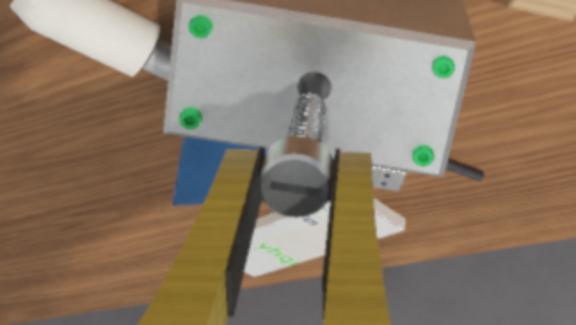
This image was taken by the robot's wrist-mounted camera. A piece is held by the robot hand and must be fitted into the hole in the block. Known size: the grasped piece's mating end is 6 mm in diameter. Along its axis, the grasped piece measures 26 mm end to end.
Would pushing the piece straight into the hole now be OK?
Yes. It's lined up and straight, so push it straight in.
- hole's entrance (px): [314, 87]
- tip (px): [310, 107]
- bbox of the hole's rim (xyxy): [297, 71, 331, 102]
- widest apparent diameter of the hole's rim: 35 px
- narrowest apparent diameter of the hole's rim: 31 px
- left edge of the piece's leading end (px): [294, 104]
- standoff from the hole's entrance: 9.0 mm
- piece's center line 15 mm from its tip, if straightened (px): [302, 150]
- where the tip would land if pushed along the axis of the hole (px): [314, 85]
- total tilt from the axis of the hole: 0°
